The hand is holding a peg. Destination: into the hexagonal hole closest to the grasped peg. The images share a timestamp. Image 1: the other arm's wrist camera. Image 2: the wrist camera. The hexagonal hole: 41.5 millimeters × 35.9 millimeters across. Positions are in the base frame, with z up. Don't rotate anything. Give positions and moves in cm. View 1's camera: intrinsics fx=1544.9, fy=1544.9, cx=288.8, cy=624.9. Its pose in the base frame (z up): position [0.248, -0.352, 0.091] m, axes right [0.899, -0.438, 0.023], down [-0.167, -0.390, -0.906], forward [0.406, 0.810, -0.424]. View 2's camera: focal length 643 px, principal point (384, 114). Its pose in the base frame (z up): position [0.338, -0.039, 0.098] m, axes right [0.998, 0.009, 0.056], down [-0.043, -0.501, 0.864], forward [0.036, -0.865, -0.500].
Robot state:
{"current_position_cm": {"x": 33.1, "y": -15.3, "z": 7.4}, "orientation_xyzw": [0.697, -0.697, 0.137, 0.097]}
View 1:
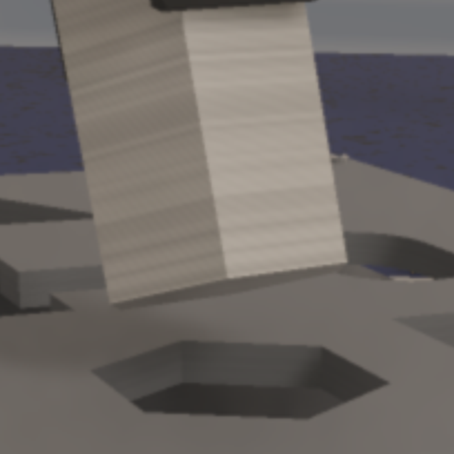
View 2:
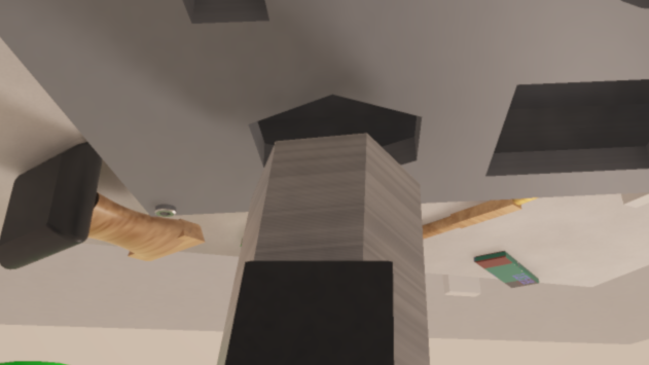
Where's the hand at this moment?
{"x": 33.1, "y": -15.3, "z": 7.4}
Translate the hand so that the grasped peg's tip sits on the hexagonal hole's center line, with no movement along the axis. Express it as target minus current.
{"x": 0.1, "y": -0.2, "z": 0.0}
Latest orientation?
[0.697, -0.697, 0.137, 0.097]
